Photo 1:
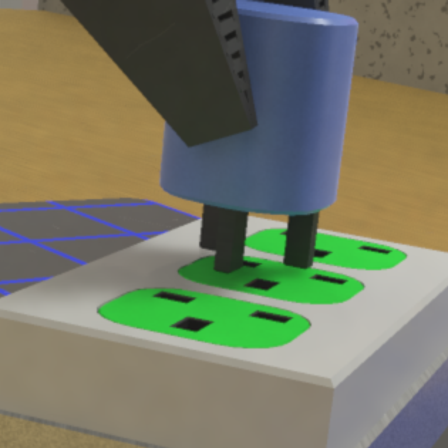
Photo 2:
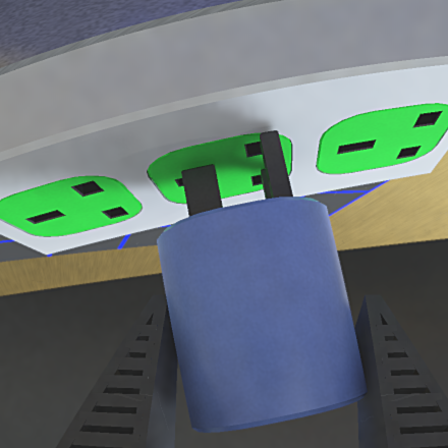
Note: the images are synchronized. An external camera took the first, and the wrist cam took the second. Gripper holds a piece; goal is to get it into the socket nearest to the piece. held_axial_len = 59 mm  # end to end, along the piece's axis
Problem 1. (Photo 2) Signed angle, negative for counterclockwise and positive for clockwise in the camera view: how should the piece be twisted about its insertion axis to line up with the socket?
-2°
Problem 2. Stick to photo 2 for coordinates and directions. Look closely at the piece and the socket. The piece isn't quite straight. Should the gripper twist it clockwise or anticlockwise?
anticlockwise
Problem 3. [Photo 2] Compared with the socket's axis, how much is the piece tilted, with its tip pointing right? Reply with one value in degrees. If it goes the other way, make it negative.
0
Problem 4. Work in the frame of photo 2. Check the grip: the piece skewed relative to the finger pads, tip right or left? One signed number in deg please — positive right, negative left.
-12
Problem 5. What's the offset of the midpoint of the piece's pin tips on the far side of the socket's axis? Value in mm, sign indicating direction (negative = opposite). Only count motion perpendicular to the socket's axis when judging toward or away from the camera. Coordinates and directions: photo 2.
-9.0
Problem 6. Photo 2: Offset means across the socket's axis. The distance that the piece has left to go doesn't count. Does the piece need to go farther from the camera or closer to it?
Farther from the camera, by 9.0 mm.
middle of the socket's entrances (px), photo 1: (272, 278)
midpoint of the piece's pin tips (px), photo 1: (240, 264)
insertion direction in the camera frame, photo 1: [-0.13, 0.95, 0.30]
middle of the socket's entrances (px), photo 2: (224, 172)
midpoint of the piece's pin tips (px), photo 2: (229, 162)
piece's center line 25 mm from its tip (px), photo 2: (249, 263)
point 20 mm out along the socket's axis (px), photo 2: (238, 247)
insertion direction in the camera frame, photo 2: [-0.20, -0.97, 0.11]
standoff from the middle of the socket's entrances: 1.2 mm
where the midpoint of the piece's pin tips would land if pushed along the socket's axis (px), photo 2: (228, 158)
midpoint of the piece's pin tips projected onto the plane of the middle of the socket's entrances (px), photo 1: (239, 269)
